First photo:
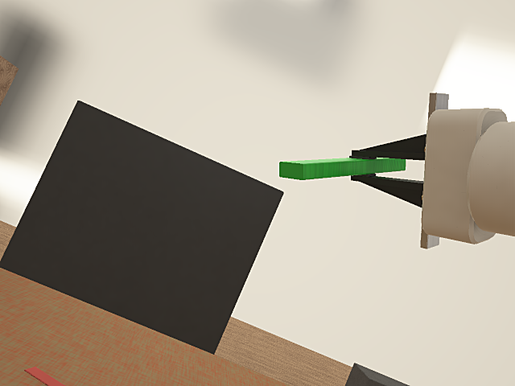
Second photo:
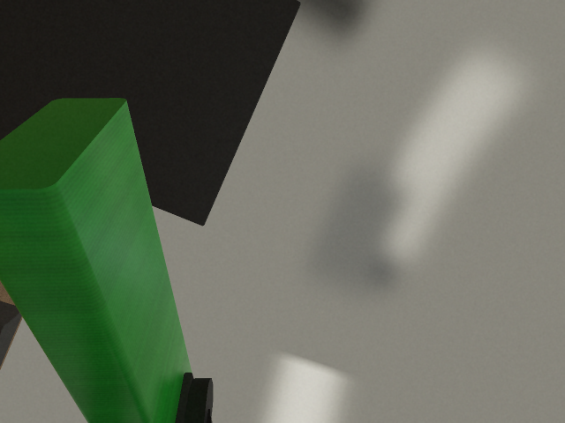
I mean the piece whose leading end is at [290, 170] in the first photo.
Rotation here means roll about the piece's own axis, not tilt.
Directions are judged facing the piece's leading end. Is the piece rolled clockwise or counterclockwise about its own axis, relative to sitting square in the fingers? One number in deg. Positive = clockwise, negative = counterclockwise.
-0.5
